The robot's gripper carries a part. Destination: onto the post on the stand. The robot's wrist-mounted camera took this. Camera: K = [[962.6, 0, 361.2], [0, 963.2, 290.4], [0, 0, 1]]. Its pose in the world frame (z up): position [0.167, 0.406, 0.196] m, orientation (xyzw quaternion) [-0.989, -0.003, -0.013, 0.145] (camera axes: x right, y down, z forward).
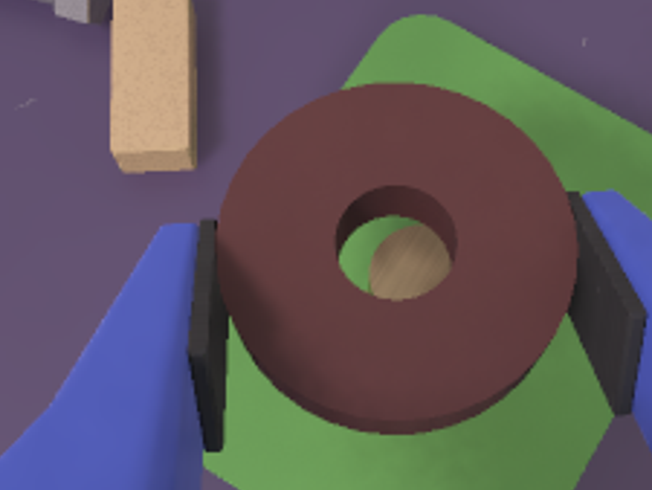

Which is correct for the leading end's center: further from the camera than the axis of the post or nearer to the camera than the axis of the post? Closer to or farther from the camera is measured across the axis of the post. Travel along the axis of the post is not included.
nearer
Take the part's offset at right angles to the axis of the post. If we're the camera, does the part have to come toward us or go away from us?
away from us
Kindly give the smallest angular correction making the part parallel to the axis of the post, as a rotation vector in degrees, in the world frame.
[2, 2, 0]
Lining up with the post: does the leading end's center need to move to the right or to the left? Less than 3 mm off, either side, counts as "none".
right
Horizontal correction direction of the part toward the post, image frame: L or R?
R
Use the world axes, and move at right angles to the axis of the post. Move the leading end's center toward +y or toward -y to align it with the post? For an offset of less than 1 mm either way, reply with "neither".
neither
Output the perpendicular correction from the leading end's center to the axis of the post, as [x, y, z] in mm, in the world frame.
[4.2, 0.3, 0.0]
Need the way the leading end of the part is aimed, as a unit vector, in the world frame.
[0.04, -0.03, -1.00]
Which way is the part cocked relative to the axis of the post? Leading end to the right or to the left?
right
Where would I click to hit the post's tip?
(422, 274)
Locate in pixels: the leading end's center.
(394, 268)
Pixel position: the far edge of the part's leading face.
(430, 123)
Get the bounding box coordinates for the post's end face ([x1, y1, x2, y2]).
[369, 225, 474, 325]
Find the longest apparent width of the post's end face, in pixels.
106
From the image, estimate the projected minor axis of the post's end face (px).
100
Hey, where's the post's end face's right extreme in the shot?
(474, 287)
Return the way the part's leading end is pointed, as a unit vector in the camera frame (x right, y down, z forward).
[0.01, 0.32, 0.95]
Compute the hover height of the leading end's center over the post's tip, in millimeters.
4
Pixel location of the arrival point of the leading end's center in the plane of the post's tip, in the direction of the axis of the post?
(392, 276)
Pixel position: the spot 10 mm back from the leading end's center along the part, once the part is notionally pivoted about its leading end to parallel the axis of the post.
(398, 244)
